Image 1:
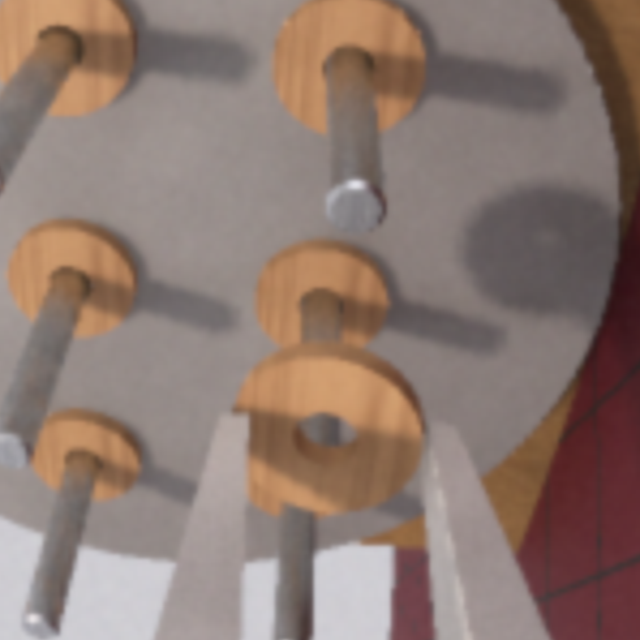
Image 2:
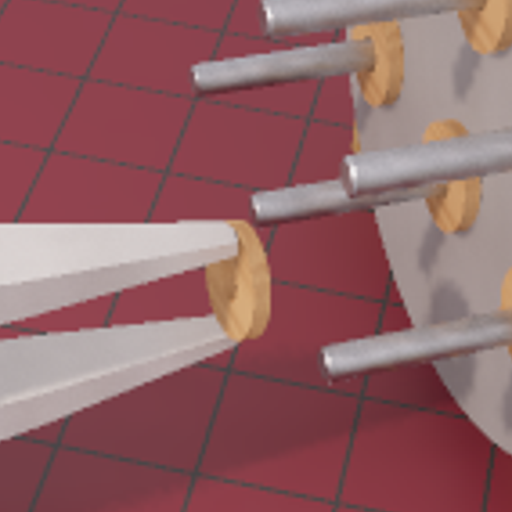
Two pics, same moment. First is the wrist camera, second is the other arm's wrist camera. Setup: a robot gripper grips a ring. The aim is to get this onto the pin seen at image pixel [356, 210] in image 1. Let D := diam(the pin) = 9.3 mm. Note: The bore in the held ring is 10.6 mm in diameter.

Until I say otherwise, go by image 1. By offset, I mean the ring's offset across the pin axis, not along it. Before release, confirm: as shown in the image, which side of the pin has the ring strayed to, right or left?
Left

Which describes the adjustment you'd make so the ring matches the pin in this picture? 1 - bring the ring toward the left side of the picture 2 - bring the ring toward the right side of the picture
2

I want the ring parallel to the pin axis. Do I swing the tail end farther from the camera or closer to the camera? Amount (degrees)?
Farther, 6 degrees

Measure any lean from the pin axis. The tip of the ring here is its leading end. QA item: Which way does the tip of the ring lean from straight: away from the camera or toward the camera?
The tip leans 6° away from the camera.

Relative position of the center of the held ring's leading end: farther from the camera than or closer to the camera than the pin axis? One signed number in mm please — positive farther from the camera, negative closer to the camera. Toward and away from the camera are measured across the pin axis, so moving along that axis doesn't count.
33.8

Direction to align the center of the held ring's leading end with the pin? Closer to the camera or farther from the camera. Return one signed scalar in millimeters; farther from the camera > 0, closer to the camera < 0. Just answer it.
-33.8

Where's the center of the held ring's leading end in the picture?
(329,421)

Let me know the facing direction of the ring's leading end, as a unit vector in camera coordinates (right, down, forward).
[0.18, -0.48, 0.86]

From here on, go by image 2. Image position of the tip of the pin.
(322,365)

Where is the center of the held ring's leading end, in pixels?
(246,279)

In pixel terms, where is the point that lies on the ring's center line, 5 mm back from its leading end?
(229,281)

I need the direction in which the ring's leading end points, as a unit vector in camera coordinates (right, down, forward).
[0.90, -0.22, 0.37]

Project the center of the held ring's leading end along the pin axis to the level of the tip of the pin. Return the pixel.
(280,272)

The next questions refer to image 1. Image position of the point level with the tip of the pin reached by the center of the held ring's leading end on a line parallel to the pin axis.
(330,382)

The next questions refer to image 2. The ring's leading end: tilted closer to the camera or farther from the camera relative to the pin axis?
Farther

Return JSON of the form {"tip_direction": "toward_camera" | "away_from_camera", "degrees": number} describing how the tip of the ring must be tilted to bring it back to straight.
{"tip_direction": "toward_camera", "degrees": 10}
